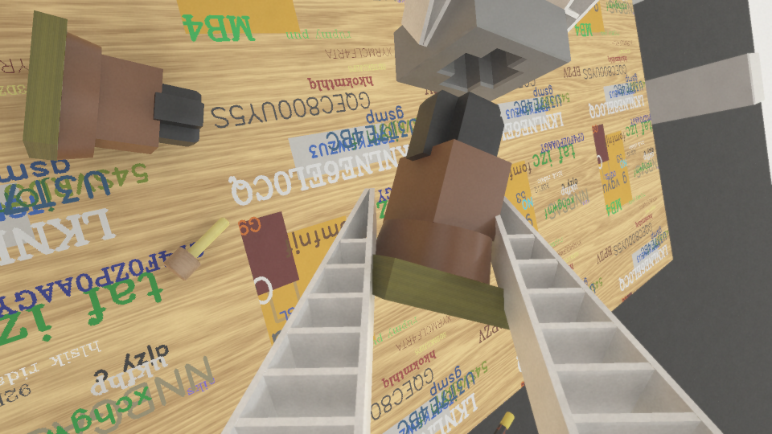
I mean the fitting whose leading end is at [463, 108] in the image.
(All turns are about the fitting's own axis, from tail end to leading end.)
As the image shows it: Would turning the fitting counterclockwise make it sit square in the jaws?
Yes
